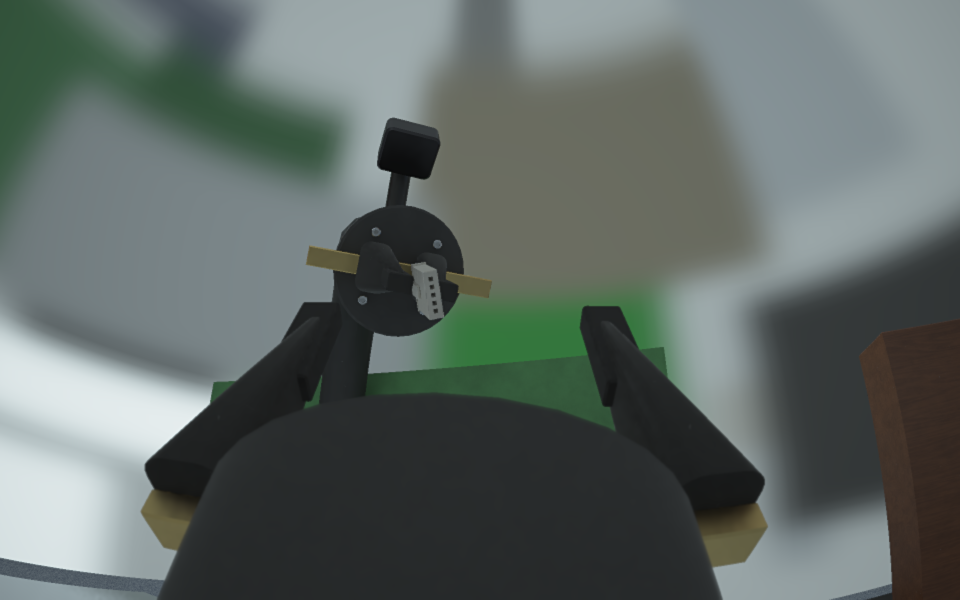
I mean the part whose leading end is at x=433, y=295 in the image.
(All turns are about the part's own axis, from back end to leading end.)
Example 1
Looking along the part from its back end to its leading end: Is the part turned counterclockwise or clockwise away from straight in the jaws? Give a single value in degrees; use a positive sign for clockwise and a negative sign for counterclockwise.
21
